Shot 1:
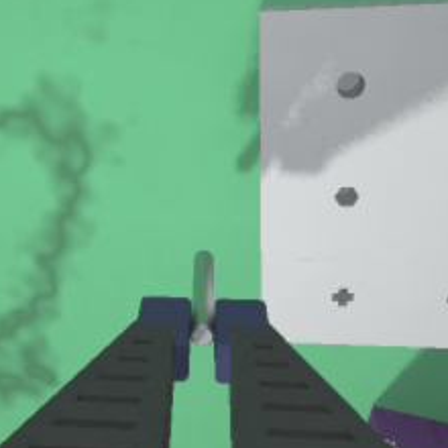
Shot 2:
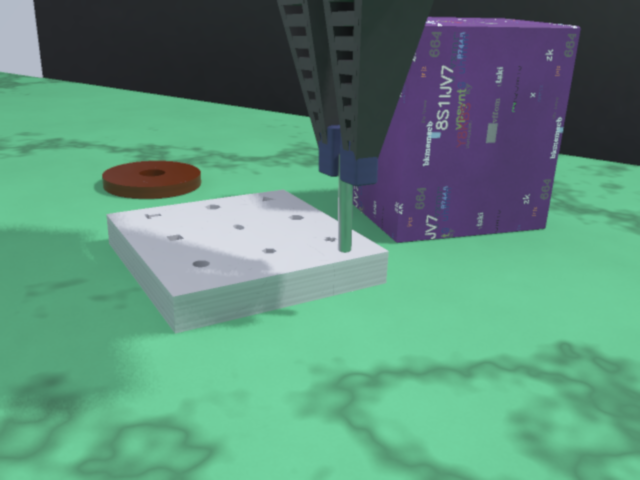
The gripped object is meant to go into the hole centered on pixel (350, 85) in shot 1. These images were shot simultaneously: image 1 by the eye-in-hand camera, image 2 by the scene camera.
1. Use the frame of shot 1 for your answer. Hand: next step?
Swing the gripped object's tail end 4 deg to the left, pivoting on its leading end. Move the gripped object 31 mm to the right and 32 mm nearer to the camera. Then slide it straight in.
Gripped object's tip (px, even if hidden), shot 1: (203, 258)
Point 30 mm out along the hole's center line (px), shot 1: (374, 124)
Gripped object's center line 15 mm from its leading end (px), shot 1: (203, 294)
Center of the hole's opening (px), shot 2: (201, 263)
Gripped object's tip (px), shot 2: (344, 250)
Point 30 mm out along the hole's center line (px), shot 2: (197, 170)
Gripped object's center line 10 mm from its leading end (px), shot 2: (345, 218)
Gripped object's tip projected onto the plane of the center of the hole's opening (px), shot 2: (343, 279)
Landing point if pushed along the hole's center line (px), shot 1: (207, 239)
